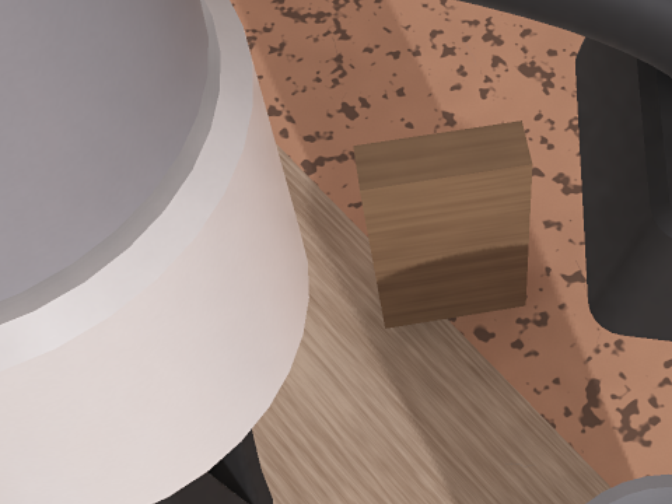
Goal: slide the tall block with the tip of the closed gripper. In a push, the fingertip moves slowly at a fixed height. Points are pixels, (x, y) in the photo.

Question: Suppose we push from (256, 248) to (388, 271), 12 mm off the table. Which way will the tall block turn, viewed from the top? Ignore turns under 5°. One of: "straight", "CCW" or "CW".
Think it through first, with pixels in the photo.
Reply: In the photo, it goes mostly right.
The center of mass is at (447, 233). Projected to the push's height, it's at (451, 281).
The push's line passes through the center of mass.
Pushing right, through the center of mass, slides it with almost no turn.
Answer: straight
